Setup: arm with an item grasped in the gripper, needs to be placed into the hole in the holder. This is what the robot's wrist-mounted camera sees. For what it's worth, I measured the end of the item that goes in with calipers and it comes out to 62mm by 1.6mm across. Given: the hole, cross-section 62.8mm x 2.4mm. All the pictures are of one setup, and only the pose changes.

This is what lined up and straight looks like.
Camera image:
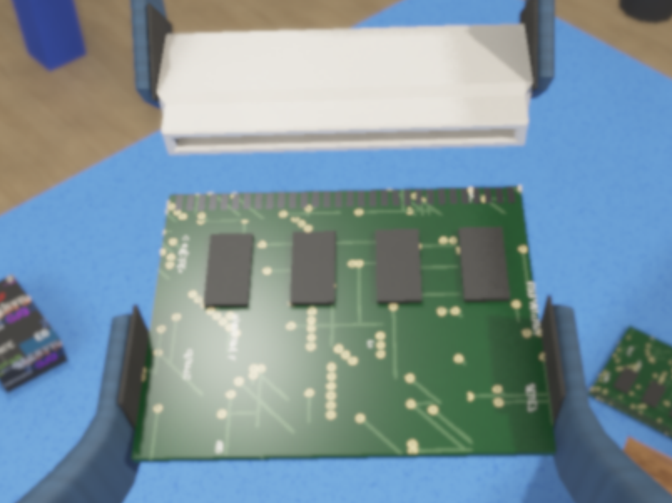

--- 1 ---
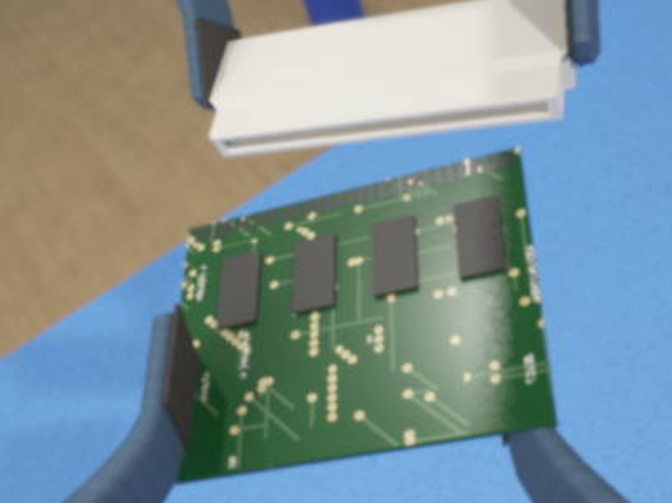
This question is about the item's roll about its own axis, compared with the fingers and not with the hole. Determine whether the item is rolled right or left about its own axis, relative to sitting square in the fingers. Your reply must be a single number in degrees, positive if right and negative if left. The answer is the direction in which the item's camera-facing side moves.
-18.5

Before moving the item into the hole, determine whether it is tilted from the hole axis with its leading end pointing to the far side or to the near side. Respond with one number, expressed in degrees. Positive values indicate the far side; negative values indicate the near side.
+4.5

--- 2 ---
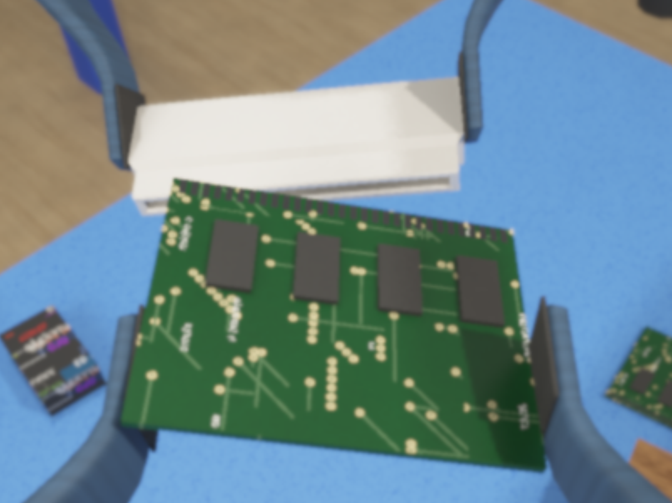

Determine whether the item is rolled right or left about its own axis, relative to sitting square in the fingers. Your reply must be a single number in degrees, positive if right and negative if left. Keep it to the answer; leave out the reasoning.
+13.3

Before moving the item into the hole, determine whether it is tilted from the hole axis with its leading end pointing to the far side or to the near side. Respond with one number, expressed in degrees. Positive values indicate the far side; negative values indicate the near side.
+7.3

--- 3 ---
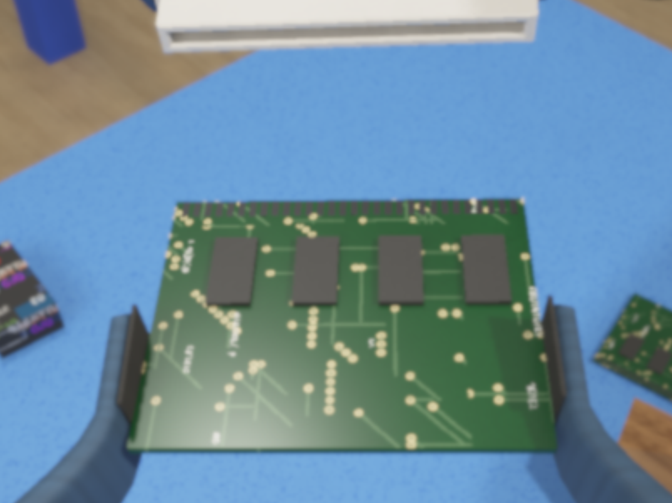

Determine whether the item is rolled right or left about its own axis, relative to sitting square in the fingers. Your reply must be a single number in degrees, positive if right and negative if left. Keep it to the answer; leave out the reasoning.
0.0

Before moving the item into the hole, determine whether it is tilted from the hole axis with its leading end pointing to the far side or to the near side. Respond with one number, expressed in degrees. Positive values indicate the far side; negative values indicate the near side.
+5.0

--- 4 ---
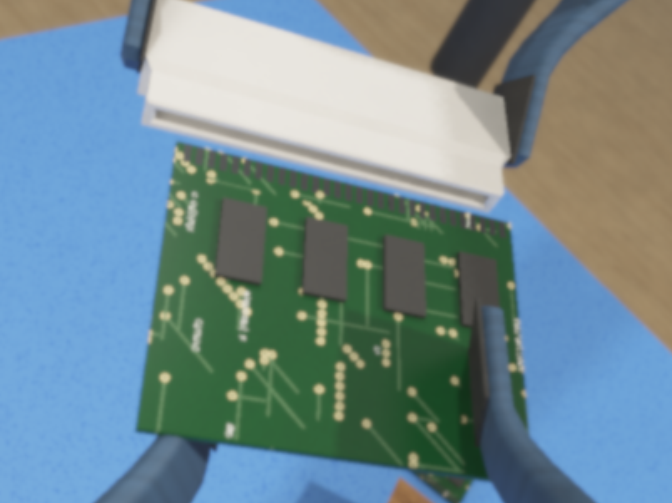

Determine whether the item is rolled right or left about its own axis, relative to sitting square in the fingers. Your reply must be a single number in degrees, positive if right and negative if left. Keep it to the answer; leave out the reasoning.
+22.8

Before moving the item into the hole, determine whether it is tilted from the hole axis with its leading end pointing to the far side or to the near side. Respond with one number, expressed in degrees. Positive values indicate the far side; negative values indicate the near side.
-3.3
